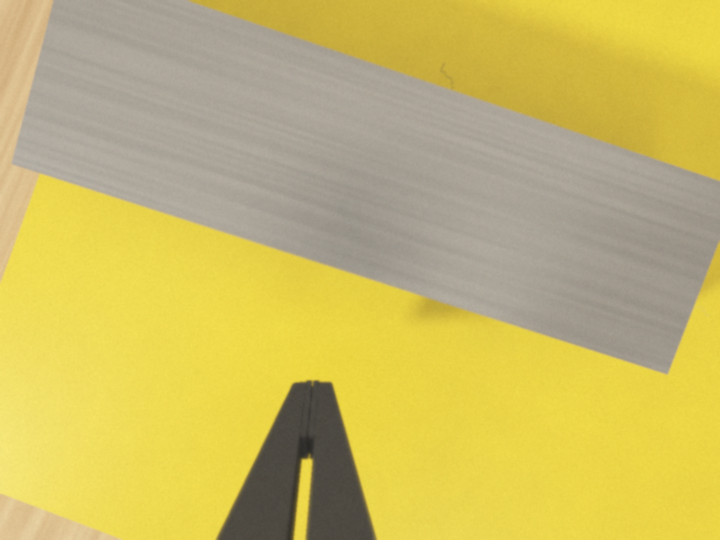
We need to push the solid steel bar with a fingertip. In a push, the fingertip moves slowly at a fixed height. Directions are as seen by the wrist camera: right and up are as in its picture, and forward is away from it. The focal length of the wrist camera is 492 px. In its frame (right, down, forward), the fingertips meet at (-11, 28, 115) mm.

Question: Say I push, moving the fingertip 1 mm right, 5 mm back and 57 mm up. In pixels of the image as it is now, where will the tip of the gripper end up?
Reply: (316, 140)

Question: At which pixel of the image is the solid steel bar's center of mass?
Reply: (376, 181)

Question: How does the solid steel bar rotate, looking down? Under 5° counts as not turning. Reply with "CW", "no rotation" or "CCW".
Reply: CW

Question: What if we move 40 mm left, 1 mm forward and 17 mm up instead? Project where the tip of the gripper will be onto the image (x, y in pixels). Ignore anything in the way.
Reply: (145, 320)

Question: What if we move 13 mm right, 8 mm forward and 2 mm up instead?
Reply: (367, 373)
